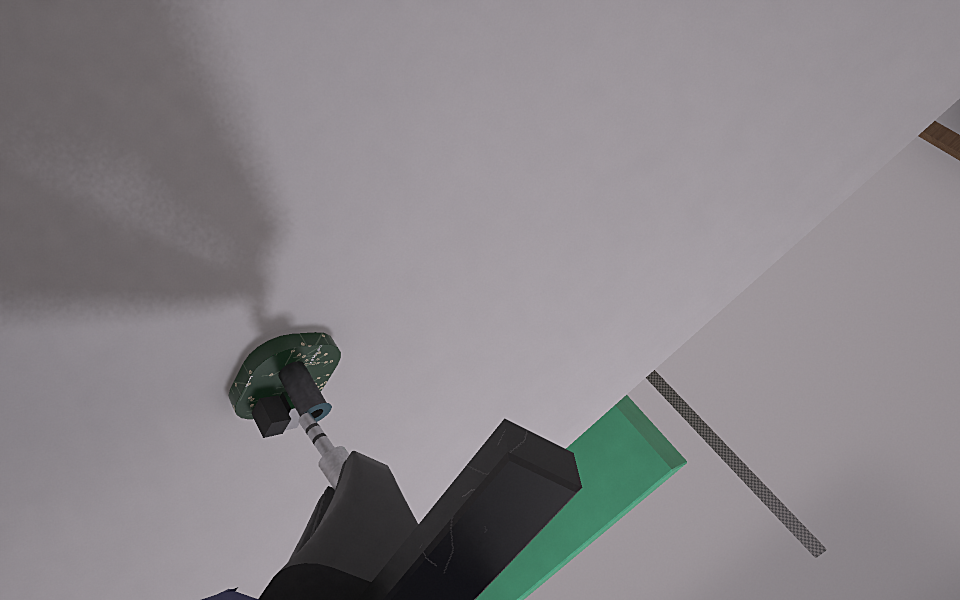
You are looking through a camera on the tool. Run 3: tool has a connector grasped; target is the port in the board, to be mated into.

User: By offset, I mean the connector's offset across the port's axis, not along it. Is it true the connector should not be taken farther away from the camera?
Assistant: No

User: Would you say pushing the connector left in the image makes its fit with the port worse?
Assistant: Yes

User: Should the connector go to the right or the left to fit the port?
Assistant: It should go to the right.

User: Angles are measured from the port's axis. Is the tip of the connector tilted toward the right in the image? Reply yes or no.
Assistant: no

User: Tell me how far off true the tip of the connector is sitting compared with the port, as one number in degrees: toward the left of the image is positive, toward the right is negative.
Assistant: 5°

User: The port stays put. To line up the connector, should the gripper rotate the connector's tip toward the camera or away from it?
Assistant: Rotate the tip 6° toward the camera.

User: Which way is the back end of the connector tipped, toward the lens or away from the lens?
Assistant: Toward the lens
